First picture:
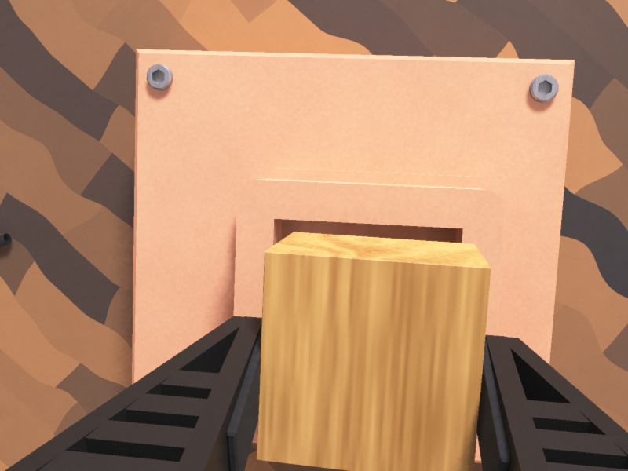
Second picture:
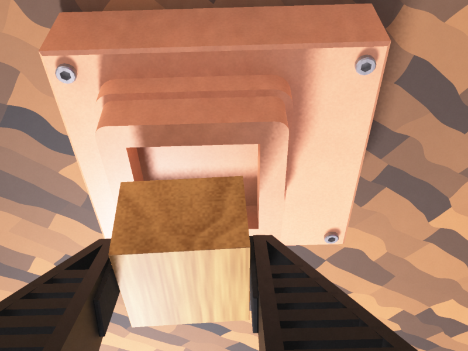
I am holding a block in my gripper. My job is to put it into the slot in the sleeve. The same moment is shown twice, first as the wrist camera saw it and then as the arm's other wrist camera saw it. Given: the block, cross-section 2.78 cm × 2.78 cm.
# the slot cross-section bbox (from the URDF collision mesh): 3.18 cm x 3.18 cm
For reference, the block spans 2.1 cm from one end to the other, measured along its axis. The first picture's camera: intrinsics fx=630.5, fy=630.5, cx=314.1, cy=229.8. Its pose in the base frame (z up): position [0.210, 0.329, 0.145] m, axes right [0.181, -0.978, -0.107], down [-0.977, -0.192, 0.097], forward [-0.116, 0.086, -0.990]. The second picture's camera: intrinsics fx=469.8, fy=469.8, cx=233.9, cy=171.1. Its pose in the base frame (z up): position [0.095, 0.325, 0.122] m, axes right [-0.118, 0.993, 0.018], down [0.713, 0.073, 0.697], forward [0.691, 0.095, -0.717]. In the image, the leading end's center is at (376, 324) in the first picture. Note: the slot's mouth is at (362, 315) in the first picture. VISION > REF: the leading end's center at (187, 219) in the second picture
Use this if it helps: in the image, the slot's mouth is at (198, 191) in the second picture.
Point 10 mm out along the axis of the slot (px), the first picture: (360, 330)
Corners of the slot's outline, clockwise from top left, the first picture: (274, 218), (463, 228), (450, 413), (267, 398)
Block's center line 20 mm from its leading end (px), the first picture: (368, 366)
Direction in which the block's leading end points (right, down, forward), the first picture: [0.15, -0.12, 0.98]
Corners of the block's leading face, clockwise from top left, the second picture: (120, 181), (242, 175), (243, 250), (139, 256)
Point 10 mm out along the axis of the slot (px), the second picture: (196, 221)
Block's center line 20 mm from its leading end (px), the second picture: (185, 288)
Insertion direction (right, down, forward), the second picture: [-0.02, -0.70, 0.72]
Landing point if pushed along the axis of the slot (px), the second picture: (188, 194)
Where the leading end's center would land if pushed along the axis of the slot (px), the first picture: (377, 312)
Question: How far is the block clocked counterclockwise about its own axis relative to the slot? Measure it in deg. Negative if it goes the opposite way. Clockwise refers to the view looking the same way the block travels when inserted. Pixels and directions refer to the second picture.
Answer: -0.5
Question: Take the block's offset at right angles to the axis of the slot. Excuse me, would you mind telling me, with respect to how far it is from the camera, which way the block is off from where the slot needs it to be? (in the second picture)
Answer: Too far from the camera
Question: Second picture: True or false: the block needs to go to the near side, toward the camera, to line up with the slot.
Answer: True
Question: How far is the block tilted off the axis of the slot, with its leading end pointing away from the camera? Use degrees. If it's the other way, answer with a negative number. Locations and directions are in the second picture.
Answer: 1.6
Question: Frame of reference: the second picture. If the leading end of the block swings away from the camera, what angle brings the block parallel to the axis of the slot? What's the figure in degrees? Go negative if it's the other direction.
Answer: -1.6
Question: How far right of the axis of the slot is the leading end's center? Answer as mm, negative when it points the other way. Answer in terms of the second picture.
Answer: -2
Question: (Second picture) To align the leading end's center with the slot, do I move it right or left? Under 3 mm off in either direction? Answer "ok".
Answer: ok
